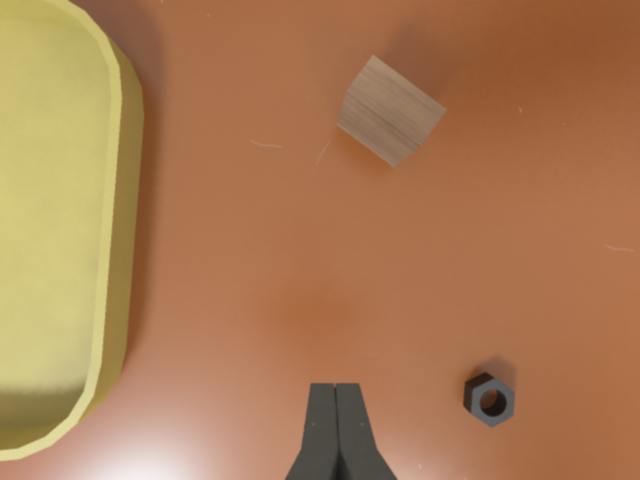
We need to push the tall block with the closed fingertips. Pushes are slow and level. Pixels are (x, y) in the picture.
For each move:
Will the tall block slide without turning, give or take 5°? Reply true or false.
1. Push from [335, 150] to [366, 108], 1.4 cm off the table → false
